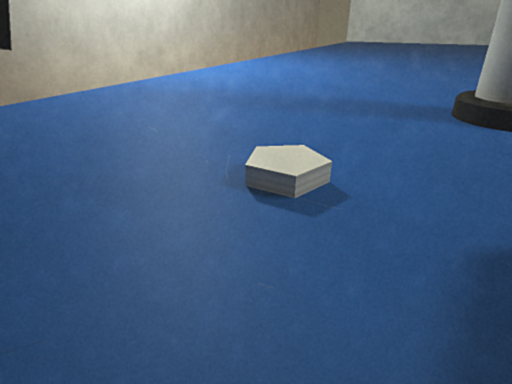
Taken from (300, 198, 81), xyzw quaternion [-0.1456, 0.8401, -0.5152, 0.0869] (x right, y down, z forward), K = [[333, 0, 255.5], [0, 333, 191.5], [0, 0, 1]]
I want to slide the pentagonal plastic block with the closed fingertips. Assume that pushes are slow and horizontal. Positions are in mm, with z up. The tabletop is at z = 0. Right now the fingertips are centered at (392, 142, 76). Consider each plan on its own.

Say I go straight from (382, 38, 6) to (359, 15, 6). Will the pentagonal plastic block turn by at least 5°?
Yes.

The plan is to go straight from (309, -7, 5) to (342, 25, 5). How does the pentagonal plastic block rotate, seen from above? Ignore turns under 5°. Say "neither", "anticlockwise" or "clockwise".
neither

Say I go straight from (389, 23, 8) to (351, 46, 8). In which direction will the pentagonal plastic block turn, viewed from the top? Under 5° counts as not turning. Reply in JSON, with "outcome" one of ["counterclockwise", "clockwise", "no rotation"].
{"outcome": "counterclockwise"}
